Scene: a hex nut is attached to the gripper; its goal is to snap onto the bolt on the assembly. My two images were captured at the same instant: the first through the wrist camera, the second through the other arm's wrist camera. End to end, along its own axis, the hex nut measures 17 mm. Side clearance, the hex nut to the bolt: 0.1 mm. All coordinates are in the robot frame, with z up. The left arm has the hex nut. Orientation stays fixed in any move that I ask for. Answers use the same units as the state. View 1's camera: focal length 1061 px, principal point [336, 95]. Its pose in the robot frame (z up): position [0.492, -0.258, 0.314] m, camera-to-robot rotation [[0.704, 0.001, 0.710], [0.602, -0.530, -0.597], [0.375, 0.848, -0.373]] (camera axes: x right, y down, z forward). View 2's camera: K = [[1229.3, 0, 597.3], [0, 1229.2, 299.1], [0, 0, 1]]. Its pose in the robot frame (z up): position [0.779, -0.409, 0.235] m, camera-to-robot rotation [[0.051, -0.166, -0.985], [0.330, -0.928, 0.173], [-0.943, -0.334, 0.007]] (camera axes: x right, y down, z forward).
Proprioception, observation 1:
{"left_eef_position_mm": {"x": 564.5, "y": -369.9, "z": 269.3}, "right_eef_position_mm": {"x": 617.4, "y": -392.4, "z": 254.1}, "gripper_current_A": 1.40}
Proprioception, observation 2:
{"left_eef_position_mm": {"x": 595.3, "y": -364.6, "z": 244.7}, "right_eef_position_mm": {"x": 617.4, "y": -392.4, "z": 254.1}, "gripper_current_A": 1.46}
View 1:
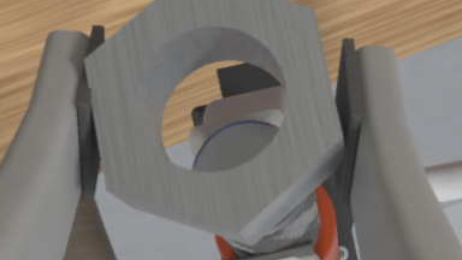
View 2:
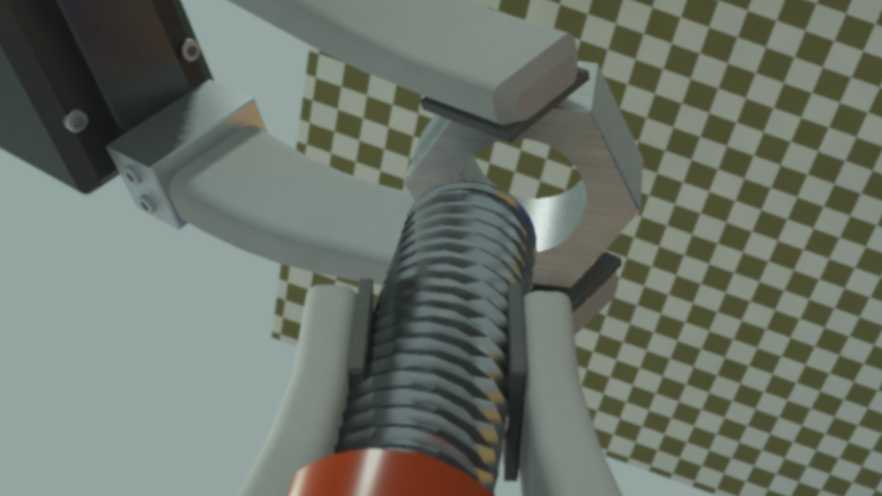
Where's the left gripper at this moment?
{"x": 595.3, "y": -364.6, "z": 244.7}
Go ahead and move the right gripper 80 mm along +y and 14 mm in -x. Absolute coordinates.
{"x": 603.4, "y": -312.4, "z": 254.1}
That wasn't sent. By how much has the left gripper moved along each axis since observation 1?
{"x": 30.8, "y": 5.3, "z": -24.6}
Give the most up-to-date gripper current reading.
1.46 A
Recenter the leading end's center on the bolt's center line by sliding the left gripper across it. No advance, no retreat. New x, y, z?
{"x": 595.8, "y": -365.4, "z": 250.6}
